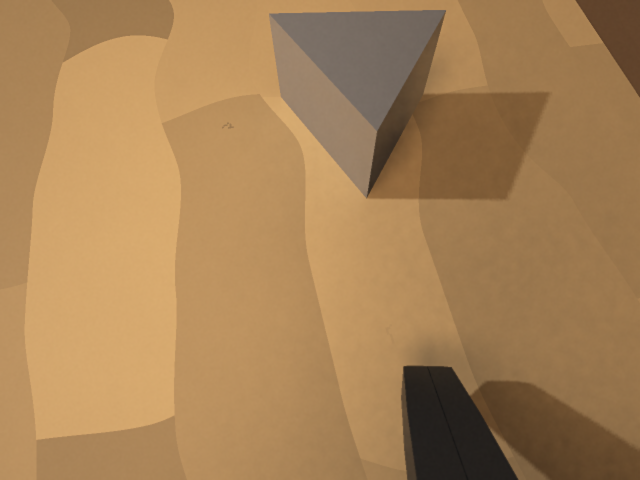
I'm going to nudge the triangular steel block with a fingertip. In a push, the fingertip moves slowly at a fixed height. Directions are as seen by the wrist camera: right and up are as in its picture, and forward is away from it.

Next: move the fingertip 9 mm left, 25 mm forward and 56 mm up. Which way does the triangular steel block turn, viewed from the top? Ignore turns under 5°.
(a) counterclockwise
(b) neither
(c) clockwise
b

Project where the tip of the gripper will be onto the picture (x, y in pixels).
[368, 135]

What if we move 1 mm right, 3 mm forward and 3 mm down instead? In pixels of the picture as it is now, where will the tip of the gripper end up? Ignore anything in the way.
[426, 386]

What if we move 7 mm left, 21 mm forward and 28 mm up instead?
[376, 242]
